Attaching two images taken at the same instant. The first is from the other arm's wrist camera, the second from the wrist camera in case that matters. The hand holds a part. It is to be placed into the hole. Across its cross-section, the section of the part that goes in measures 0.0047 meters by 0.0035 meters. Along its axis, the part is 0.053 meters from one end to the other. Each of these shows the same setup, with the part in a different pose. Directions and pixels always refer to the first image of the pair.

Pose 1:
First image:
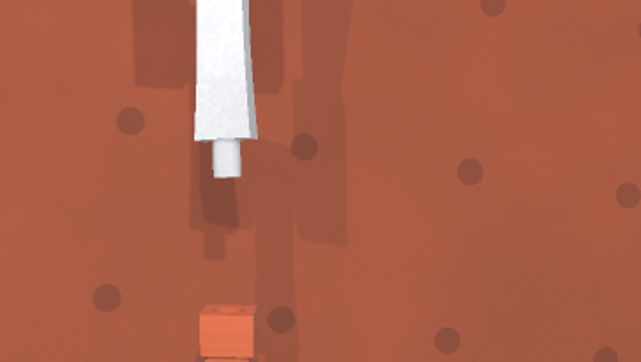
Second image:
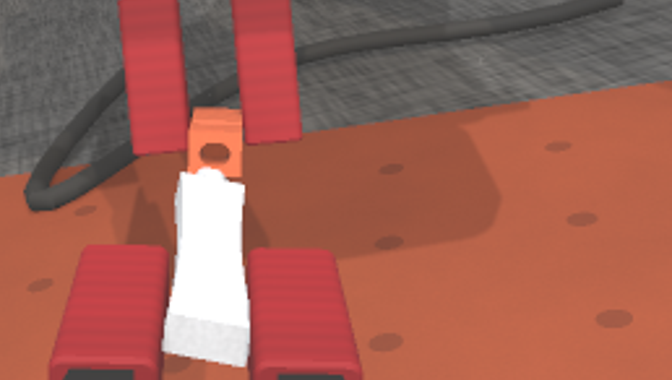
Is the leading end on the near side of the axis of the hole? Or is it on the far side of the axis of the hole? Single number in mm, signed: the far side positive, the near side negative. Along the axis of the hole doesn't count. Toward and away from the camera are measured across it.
-1.5
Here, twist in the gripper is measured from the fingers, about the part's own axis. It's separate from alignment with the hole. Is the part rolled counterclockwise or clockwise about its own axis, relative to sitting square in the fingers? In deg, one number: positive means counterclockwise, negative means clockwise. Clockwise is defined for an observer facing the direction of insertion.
-11.0
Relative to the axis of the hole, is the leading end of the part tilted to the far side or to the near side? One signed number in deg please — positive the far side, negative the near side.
-5.4
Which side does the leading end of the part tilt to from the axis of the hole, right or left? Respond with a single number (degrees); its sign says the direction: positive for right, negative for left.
0.9
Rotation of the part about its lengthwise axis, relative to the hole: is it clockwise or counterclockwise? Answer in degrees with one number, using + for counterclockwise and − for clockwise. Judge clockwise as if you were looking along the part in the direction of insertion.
-11.0
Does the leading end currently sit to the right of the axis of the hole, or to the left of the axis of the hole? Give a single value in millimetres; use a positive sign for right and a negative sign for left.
-0.1
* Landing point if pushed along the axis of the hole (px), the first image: (228, 312)

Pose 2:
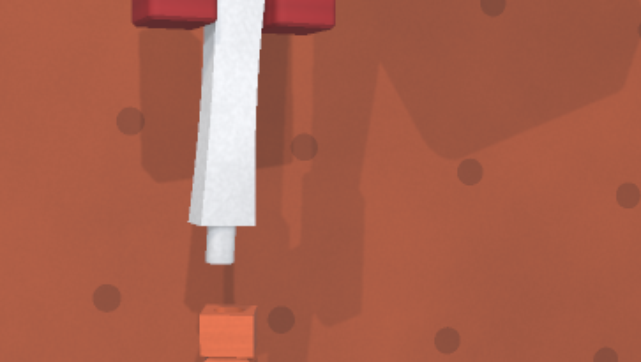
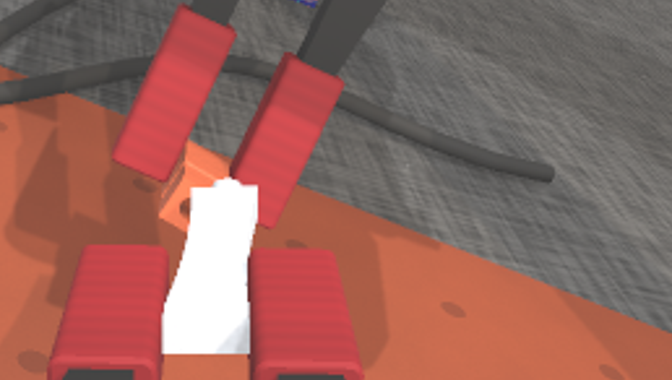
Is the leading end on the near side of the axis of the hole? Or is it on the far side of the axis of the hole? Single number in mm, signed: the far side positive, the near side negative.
-8.8
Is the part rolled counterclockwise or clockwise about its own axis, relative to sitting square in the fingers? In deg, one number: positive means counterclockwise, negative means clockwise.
3.2
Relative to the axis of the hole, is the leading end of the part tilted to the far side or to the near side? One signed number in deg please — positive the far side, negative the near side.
0.3
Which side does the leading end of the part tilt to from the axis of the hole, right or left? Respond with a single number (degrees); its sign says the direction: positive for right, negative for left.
-3.8
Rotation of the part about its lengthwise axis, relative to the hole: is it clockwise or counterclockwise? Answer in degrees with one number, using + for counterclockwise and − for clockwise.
34.1
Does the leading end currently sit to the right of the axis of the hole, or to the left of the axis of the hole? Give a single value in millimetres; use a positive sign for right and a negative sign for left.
-1.5
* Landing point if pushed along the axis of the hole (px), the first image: (220, 322)
